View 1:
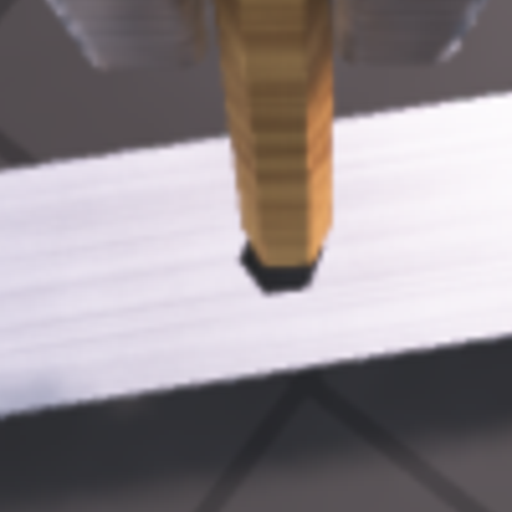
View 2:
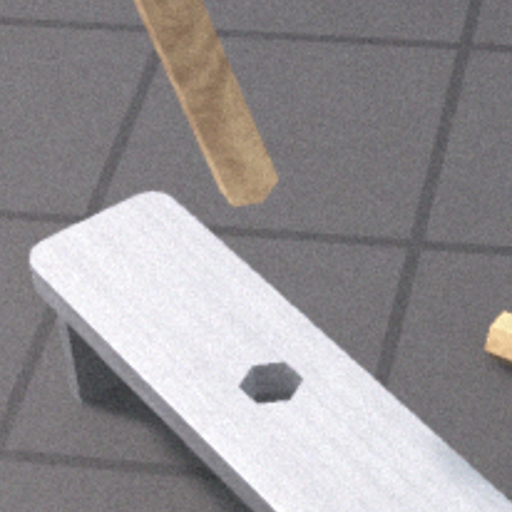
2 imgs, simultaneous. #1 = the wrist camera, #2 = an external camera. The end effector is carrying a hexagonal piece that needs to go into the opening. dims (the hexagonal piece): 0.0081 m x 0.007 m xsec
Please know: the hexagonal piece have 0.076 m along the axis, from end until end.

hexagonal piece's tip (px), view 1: (287, 227)
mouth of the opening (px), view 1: (281, 254)
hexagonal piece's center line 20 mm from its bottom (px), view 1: (282, 146)
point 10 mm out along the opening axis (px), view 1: (283, 247)
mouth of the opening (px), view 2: (271, 382)
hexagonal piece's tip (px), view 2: (249, 186)
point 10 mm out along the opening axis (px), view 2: (265, 330)
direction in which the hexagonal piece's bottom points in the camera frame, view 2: [0.29, 0.63, 0.72]
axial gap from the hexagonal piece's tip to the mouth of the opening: 35.9 mm
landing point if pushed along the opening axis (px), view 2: (271, 383)
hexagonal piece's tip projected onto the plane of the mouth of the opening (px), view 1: (280, 254)
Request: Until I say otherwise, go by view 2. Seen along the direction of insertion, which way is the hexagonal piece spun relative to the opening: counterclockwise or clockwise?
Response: It's spun clockwise.
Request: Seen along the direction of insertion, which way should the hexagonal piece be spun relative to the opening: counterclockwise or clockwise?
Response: It should be spun counterclockwise.
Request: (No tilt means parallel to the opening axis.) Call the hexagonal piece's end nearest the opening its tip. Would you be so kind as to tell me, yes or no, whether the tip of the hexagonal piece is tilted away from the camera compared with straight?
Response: Yes
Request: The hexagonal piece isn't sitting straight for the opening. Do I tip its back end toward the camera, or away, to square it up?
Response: Away
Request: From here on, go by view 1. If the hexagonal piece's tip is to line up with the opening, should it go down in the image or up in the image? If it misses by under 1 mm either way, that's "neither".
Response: neither
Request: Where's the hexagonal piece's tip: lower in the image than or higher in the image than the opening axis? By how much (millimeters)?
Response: 0.0 mm
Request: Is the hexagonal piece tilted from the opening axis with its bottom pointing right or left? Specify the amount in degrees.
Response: 2 deg right
